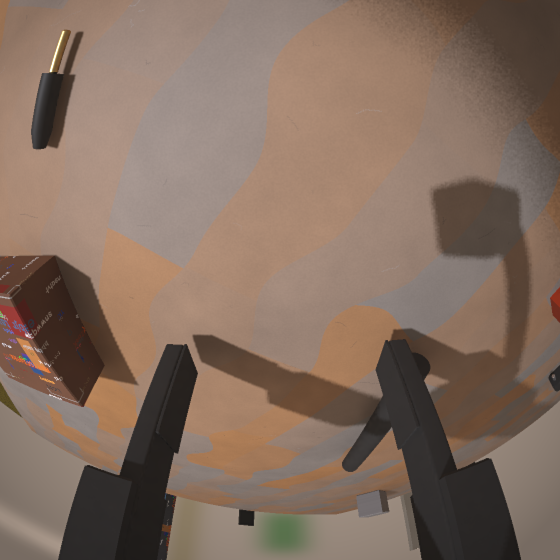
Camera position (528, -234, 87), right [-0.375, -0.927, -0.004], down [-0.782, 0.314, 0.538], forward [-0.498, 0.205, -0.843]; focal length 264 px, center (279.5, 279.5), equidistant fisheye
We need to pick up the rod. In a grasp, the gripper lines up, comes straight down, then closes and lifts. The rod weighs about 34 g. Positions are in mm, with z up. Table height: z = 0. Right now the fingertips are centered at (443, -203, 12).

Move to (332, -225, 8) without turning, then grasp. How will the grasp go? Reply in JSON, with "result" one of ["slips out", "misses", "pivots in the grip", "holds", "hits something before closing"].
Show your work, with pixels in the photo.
Open fingertips: (311, 438) and (418, 423)
Their height above the table: 8 mm
Way in: clear.
The fingers overlap it by 9 mm from their tips.
Width at the pads: 16 mm
Once gripped, the pads press on it head-on.
Weight: about 34 g
Center of mass: (374, 431), 1 mm horizontally from the middle of where it's gripped
The pads can hold that.
Answer: {"result": "holds"}

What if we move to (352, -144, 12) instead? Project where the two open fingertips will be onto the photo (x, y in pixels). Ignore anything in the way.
(202, 443) and (314, 446)

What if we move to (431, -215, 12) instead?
(229, 370) and (406, 361)
